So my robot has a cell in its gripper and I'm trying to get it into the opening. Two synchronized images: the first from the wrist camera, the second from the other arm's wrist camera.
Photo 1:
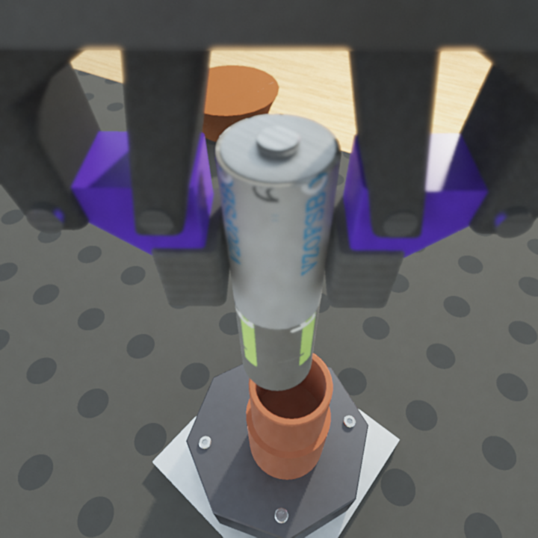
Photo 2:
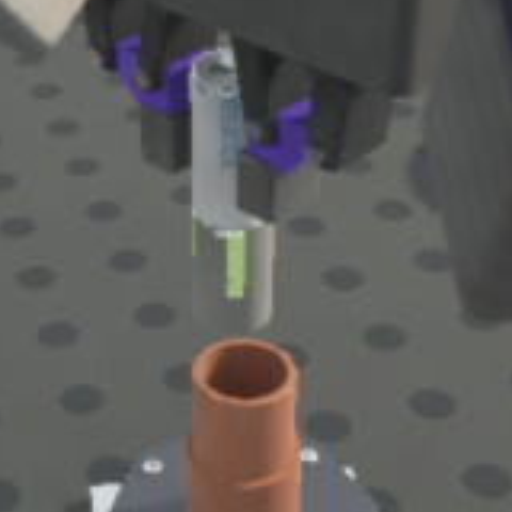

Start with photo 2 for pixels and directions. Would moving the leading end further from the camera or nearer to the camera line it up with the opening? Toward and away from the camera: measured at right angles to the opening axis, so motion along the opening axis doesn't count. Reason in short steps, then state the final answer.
Photo 2: leading end at (232, 312), opening at (244, 370)
Photo 1: leading end at (277, 358), opening at (290, 383)
Let g be the gap along the axis, d the offset away from photo 2's camera, and s the offset to the right in photo 2
s ≈ -2.9 mm
In photo 2 it looks 13.7 mm out along the axis: 0.76 g + 0.65 d = 13.7
In photo 1 it looks -4.1 mm across the axis (right is positive): -0.73 d + 0.68 s = -4.1
Solving: g = 15.5 mm, d = 2.9 mm
=> nearer
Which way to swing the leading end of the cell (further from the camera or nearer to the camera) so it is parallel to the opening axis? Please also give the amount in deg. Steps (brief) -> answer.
If it were straight, the cell would be seen about 52° from end-on
It's seen about 53° from end-on
Its rear end leans 53 - 52 = 1° further from the camera, so its leading end points nearer to the camera
=> 1° further
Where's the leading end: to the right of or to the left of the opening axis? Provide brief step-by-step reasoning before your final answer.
Leading end at (232, 312), opening at (244, 370)
Gap along the axis ≈ 15.5 mm
Pushed straight in, it lands at (231, 362)
Its miss has a component of 12.3 px to the left
Scale that way ≈ 4.17 px/mm
Offset = 12.3 / 4.17 = 2.9 mm
=> left
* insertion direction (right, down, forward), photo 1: [0.00, 0.63, 0.78]
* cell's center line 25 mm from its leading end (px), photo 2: (232, 224)
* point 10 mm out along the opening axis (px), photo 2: (244, 338)
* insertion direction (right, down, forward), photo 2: [0.07, 0.84, 0.54]
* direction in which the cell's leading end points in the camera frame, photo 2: [0.07, 0.84, 0.53]
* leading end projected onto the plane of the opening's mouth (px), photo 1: (276, 382)
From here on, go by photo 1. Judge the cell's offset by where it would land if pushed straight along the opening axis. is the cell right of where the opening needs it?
no
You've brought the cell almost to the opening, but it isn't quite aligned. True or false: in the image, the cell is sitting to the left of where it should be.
True
